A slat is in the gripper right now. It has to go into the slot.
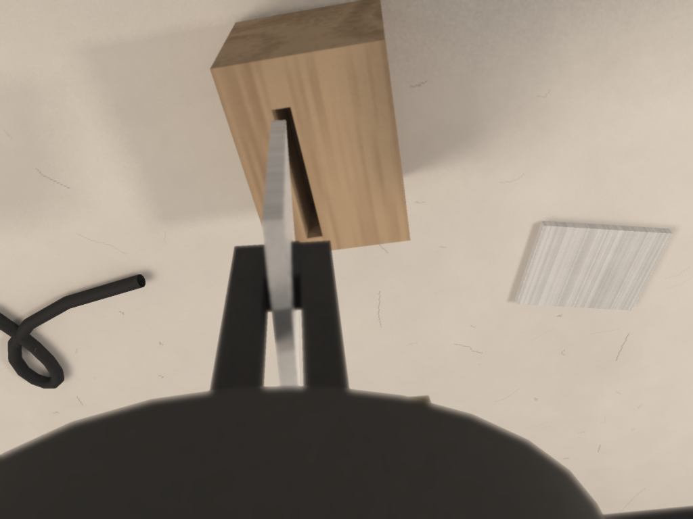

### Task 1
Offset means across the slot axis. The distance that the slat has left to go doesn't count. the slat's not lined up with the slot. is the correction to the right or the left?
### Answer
to the right

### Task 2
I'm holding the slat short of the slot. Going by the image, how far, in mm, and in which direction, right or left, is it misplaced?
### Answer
3.1 mm, left

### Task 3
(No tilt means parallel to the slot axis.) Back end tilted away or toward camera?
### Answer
toward

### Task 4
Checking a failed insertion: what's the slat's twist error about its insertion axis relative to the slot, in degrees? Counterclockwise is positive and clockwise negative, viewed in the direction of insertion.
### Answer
-9°

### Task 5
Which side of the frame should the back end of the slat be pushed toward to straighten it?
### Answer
Left

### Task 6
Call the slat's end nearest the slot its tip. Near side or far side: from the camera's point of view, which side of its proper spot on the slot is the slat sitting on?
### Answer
Near side

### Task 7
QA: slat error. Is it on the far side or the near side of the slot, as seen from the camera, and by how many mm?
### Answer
Near side, 8.6 mm
